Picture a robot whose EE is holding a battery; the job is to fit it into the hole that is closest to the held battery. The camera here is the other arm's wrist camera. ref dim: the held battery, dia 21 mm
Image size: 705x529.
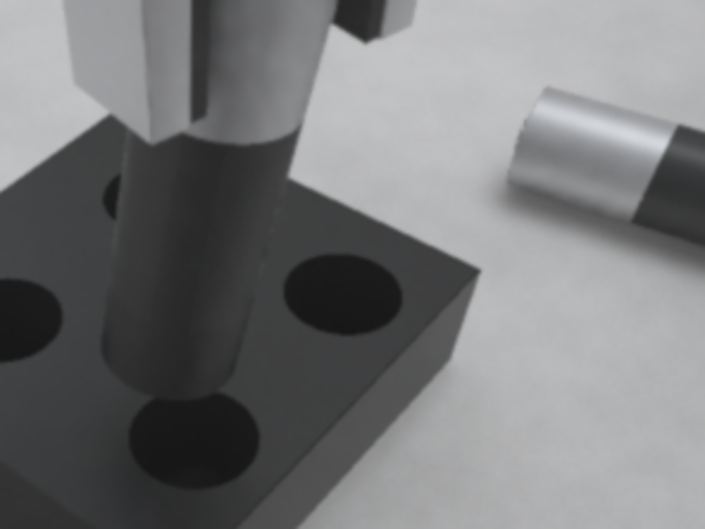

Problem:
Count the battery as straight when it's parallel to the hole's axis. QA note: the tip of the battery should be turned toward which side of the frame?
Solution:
Right
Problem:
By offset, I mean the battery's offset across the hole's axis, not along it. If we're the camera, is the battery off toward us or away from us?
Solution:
away from us
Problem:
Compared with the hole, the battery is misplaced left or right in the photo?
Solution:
Left
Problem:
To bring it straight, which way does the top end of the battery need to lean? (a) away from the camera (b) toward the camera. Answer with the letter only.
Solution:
b
